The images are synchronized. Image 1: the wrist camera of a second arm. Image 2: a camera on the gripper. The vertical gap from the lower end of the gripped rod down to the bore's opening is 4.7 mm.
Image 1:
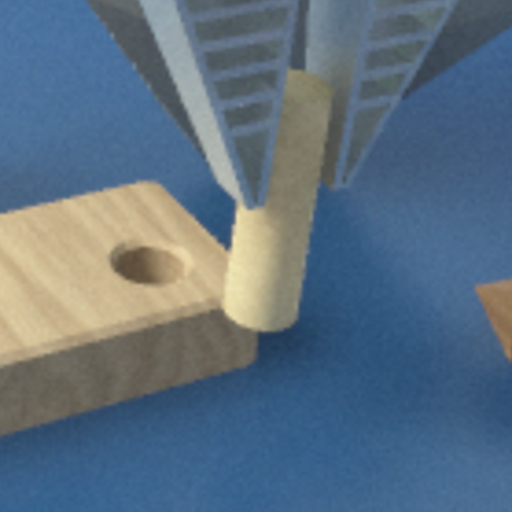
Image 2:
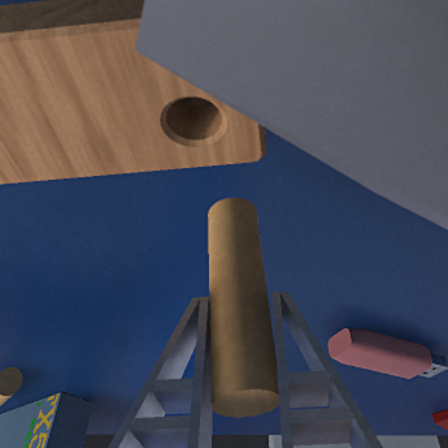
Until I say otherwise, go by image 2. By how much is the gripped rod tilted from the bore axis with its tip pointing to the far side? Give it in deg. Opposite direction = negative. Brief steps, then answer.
If it were straight, the gripped rod would be seen about 52° from end-on
It's seen about 51° from end-on
Its rear end leans 52 - 51 = 1° to the near side, so its tip points to the far side
=> 1
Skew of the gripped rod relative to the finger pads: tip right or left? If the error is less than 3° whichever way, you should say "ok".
Left
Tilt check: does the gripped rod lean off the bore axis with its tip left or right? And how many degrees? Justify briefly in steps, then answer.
Tip at [232, 214]
30 mm back along its center line: [243, 356]
If it were straight, that would be at [231, 358]
The difference has a component of 11.3 px right
At about 5.89 px/mm, that's 11.3 / 5.89 = 1.9 mm
Its rear end leans asin(1.9 / 30) = 4° that way, so its tip points left
=> Left, 4°
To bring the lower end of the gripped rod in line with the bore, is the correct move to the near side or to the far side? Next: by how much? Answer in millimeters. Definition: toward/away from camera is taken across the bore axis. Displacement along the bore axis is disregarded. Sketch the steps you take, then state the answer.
Image 2: tip at [232, 214], bore at [193, 122]
Image 1: tip at [259, 309], bore at [150, 261]
Let g be the gap along the axis, d the offset away from image 2's camera, and s the offset to the right in image 2
s ≈ 9.2 mm
In image 2 it looks 19.4 mm out along the axis: 0.65 g + 0.76 d - 0.06 s = 19.4
In image 1 it looks -5.6 mm out along the axis: 0.84 g - 0.51 d + 0.2 s = -5.6
Solving: g = 4.7 mm, d = 22.3 mm
=> Near side, 22.3 mm
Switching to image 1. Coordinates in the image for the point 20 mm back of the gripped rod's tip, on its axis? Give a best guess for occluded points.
[278, 191]
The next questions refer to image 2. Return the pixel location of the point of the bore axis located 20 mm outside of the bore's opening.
[184, 202]
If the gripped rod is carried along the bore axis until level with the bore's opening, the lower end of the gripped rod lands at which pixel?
[232, 197]
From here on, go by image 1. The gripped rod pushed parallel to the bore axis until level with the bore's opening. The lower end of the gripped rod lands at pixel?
[257, 336]
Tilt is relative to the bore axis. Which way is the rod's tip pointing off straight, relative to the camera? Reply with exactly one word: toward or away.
toward
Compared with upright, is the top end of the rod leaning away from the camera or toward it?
away
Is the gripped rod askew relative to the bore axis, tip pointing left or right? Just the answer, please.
Left
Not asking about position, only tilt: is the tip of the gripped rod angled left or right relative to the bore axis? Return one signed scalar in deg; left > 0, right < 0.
3
